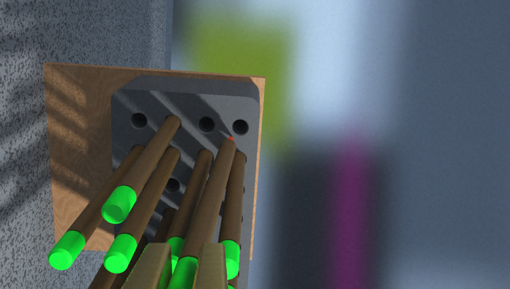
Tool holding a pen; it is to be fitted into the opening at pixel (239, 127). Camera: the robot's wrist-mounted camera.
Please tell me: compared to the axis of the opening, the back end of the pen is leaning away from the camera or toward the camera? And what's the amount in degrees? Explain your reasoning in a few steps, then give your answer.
Leading end at (231, 136)
50 mm back along its center line: (220, 170)
If it were straight, that would be at (226, 168)
The difference has a component of 2.7 px away from the camera
At about 2.13 px/mm, that's 2.7 / 2.13 = 1.3 mm
Its back end leans asin(1.3 / 50) = 1° that way, so its leading end points toward the camera
Answer: away, 1 degree
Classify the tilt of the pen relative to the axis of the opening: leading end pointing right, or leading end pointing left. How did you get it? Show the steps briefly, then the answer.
Leading end at (231, 136)
50 mm back along its center line: (220, 170)
If it were straight, that would be at (226, 168)
The difference has a component of 4.9 px left
At about 2.27 px/mm, that's 4.9 / 2.27 = 2.2 mm
Its back end leans asin(2.2 / 50) = 3° that way, so its leading end points right
Answer: right
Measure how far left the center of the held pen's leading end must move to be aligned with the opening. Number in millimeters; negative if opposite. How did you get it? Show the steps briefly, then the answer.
Leading end at (231, 136), opening at (239, 127)
Gap along the axis ≈ 0.2 mm
Pushed straight in, it lands at (231, 136)
Its miss has a component of 7.0 px left
Scale that way ≈ 1.86 px/mm
Offset = 7.0 / 1.86 = 3.8 mm
Answer: -3.8
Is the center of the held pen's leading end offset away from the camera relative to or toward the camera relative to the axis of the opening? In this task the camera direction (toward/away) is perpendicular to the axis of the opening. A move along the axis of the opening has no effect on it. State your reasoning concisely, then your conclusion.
Leading end at (231, 136), opening at (239, 127)
Gap along the axis ≈ 0.2 mm
Pushed straight in, it lands at (231, 136)
Its miss has a component of 9.8 px away from the camera
Scale that way ≈ 1.78 px/mm
Offset = 9.8 / 1.78 = 5.5 mm
Answer: away
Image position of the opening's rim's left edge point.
(232, 126)
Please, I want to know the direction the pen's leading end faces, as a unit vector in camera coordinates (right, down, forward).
[0.05, -0.32, 0.95]
